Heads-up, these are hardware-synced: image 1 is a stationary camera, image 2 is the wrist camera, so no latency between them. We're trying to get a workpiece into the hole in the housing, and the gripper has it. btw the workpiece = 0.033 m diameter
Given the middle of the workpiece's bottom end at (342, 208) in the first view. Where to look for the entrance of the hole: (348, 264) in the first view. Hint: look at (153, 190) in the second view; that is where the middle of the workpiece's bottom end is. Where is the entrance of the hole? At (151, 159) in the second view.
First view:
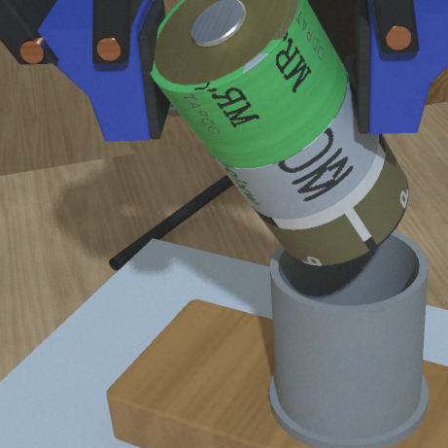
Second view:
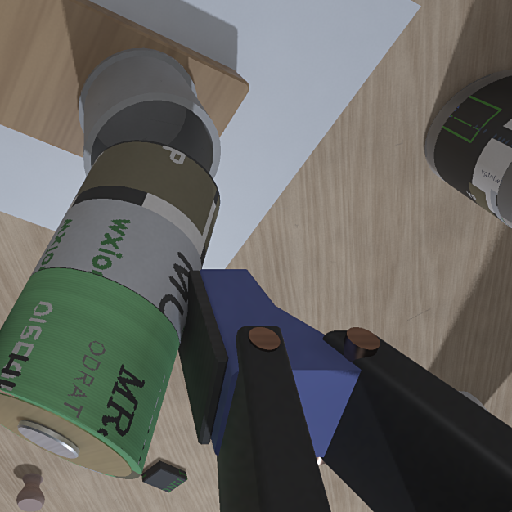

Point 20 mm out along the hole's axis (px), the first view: (348, 193)
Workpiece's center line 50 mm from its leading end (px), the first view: (246, 64)
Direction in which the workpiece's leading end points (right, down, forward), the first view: [0.47, 0.53, 0.71]
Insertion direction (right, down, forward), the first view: [0.08, 0.82, 0.57]
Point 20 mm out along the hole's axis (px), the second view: (161, 194)
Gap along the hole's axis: 16.3 mm
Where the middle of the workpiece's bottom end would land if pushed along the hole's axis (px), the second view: (146, 162)
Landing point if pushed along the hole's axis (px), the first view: (342, 266)
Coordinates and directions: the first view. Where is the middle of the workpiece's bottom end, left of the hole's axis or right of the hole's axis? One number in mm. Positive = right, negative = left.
-1.4
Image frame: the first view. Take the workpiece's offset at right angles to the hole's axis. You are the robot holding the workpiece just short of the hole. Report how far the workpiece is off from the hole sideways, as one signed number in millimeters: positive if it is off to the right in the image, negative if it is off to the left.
-1.4 mm
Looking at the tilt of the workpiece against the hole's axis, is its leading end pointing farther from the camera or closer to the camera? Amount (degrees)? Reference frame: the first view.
Farther, 20.3 degrees
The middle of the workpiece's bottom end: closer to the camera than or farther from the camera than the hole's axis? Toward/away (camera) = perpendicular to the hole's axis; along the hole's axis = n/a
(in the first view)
Closer
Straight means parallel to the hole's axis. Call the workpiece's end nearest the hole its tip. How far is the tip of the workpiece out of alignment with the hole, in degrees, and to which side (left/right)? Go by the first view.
22.2 degrees, right
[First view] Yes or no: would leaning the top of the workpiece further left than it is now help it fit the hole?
no
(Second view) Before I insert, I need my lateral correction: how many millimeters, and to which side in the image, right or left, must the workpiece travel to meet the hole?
1.6 mm, right
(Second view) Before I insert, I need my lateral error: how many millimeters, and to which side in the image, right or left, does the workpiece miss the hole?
1.6 mm, left
